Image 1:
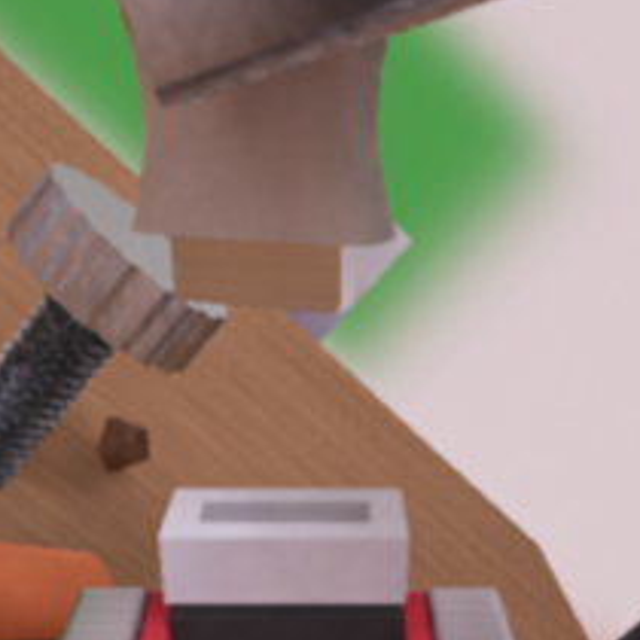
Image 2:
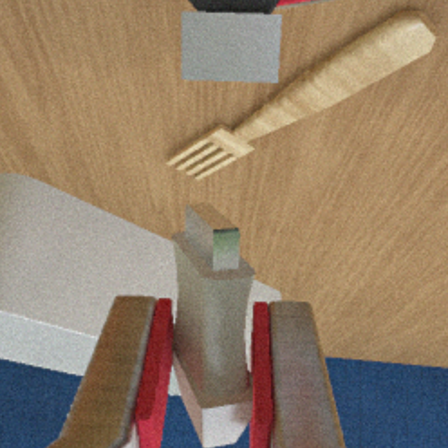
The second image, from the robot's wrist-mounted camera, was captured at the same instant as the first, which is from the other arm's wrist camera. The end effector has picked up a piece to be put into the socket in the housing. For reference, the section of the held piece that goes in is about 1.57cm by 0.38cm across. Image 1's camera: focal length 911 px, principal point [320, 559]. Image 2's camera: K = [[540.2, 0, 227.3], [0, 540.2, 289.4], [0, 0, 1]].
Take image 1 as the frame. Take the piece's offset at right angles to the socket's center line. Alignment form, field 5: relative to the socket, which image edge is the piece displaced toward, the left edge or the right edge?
Left edge
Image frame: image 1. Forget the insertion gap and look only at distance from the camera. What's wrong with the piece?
Too far from the camera.
